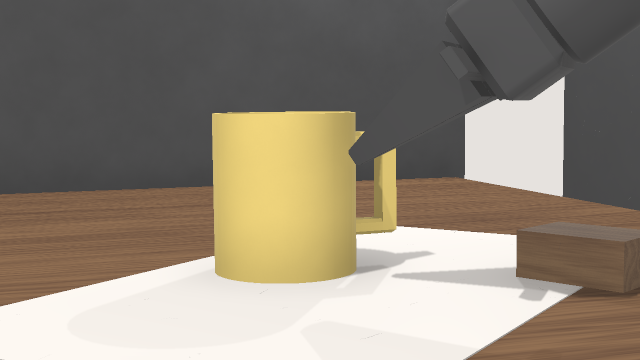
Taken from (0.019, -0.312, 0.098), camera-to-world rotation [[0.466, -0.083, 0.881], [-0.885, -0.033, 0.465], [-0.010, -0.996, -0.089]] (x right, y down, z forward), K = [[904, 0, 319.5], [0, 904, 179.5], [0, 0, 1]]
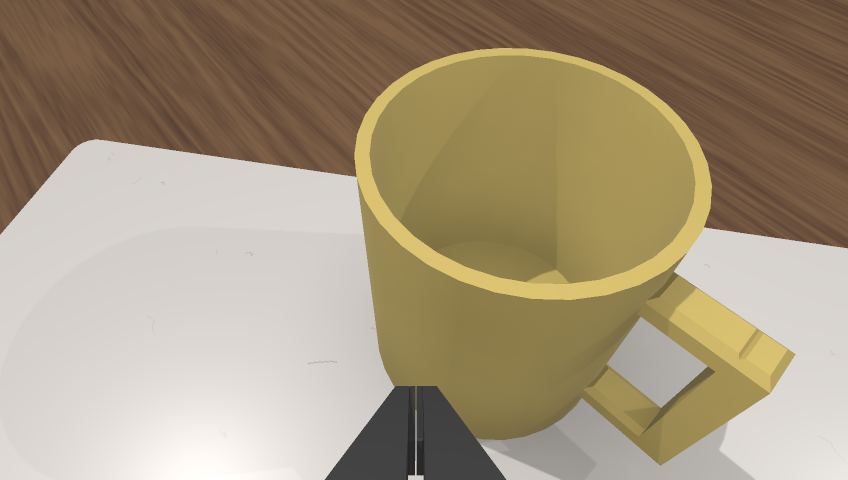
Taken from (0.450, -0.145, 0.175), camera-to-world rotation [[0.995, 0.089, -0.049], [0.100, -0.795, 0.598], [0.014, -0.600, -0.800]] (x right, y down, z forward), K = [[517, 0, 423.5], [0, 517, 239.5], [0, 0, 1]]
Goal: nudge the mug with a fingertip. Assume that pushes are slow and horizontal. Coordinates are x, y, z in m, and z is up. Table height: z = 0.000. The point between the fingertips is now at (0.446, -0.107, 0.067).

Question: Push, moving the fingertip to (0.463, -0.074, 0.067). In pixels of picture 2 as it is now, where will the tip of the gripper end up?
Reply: (495, 279)

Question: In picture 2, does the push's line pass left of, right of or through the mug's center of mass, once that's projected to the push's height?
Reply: Through it

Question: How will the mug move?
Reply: It slides along with almost no turn.
